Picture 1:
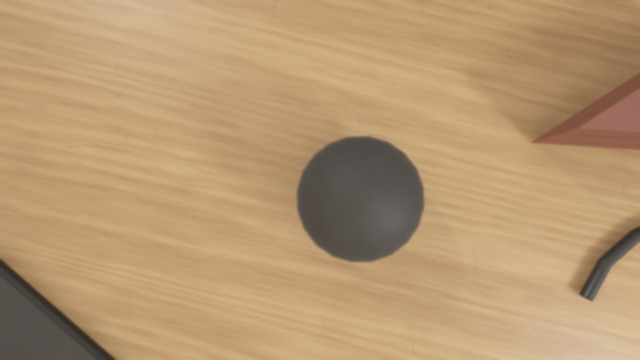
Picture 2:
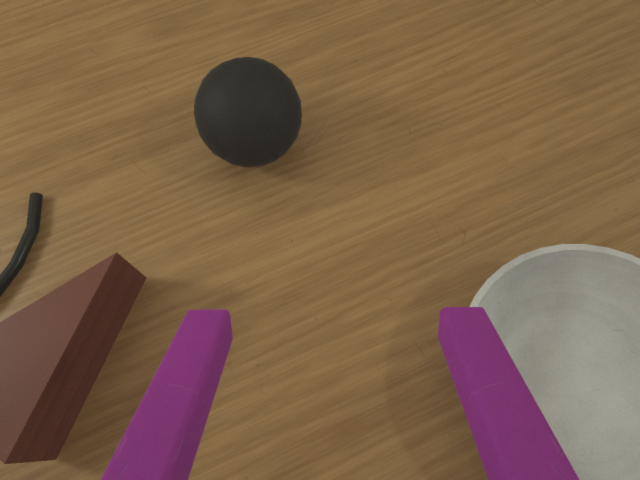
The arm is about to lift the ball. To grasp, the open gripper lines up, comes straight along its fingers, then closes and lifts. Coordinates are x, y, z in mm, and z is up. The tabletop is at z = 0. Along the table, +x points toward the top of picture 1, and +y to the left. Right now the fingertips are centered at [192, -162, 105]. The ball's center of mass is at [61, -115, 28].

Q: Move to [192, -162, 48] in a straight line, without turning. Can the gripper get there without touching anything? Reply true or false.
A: true

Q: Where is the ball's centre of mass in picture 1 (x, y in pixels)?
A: [359, 198]
